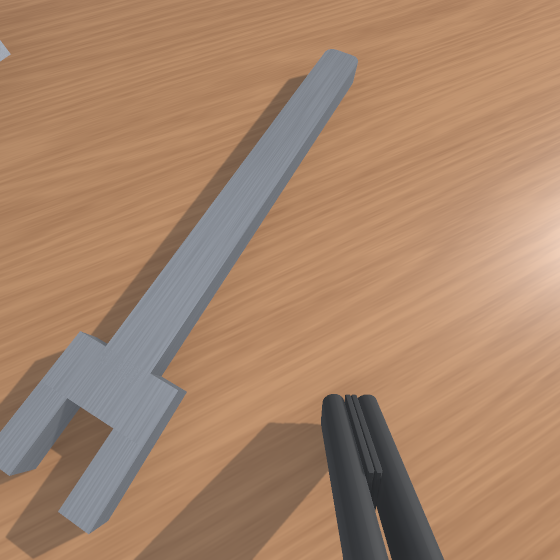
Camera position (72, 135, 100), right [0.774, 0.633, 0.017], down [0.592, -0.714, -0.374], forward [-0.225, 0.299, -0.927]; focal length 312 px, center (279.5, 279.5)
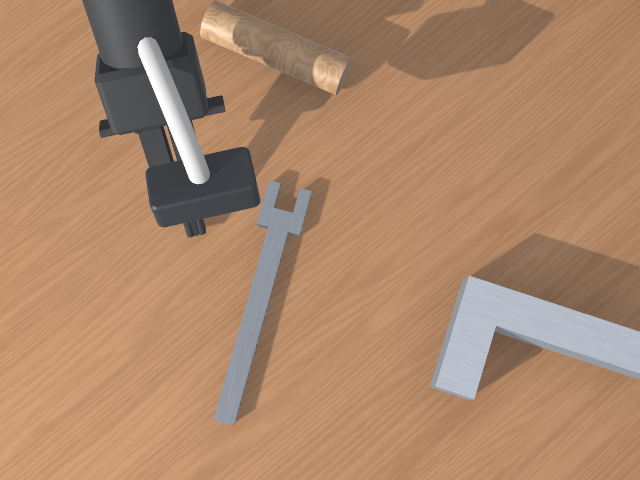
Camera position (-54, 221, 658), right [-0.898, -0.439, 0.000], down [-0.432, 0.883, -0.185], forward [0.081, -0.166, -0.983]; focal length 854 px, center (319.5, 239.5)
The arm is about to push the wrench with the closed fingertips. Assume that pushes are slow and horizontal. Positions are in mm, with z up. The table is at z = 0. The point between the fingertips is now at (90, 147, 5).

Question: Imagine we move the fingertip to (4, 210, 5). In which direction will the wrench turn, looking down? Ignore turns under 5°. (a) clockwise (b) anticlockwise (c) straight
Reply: b

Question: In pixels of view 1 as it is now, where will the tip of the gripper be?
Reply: (263, 134)

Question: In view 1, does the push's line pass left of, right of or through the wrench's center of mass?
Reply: Right of it

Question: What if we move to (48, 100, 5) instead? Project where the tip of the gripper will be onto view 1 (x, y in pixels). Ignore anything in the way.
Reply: (120, 454)
